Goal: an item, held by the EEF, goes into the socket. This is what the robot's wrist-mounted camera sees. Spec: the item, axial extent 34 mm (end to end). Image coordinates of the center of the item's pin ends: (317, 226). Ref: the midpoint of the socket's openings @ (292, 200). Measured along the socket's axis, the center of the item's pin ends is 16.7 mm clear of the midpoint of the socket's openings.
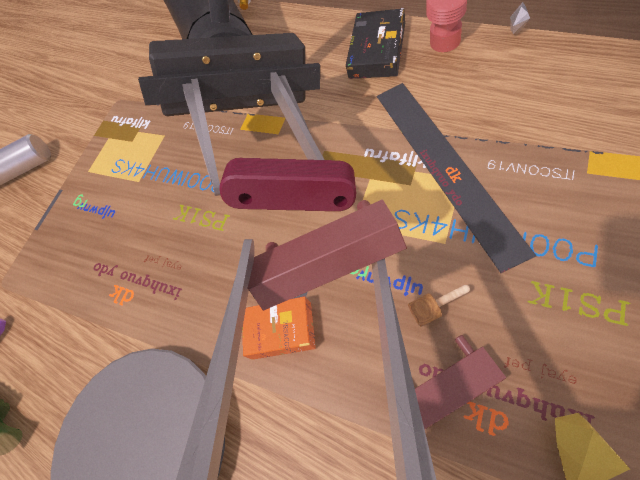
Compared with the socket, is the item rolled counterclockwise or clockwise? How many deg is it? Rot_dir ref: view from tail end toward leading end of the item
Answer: counterclockwise, 25°
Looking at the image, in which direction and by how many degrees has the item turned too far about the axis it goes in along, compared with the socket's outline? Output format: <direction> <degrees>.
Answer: counterclockwise 25
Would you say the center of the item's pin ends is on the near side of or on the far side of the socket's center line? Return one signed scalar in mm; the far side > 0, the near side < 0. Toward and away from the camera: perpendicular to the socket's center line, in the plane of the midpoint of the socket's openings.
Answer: 1.4
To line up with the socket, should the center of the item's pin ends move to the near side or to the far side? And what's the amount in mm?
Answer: near side, 1.4 mm
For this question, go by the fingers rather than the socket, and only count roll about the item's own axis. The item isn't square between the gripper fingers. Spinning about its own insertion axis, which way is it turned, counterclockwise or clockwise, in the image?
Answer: counterclockwise
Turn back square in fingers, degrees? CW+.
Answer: +26°
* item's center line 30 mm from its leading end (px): (326, 263)
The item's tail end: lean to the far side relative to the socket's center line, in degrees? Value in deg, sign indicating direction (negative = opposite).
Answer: -14
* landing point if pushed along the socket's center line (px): (317, 203)
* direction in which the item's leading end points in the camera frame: [-0.12, -0.49, 0.86]
